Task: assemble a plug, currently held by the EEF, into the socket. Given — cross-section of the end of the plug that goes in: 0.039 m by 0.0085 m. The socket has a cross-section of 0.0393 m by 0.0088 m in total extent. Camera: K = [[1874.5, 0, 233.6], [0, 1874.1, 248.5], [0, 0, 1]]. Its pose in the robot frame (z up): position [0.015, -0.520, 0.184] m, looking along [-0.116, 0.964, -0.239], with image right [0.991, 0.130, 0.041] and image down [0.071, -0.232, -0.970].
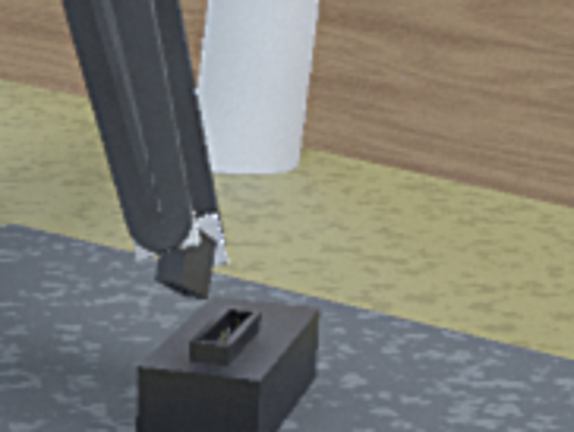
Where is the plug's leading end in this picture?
[181, 290]
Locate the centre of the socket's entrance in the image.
[226, 325]
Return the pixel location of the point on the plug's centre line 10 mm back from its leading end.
[186, 260]
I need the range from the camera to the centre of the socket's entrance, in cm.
60.6 cm
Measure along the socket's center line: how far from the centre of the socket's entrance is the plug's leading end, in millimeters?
9.9 mm
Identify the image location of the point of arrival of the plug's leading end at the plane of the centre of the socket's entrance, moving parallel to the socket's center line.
[180, 320]
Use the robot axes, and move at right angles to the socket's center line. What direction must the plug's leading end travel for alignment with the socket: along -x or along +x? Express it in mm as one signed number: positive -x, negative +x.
-15.3
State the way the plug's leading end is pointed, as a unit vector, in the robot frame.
[-0.07, -0.37, -0.93]
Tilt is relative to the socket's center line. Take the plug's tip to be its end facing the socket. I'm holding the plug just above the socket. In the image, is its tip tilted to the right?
No
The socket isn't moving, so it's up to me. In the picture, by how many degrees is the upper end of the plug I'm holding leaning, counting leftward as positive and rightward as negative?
-7°
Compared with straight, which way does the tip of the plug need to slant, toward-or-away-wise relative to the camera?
Away from the camera
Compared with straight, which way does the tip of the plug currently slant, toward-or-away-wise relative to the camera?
Toward the camera
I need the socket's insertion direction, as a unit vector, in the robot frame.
[0.00, 0.00, -1.00]
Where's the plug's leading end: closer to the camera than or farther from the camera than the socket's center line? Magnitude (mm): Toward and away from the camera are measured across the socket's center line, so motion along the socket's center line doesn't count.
Unclear from this view: somewhere between 8.0 mm closer and 7.0 mm farther. A closer look or another angle would help.
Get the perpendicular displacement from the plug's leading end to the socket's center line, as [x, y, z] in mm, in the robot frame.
[15.3, -2.2, 0.0]
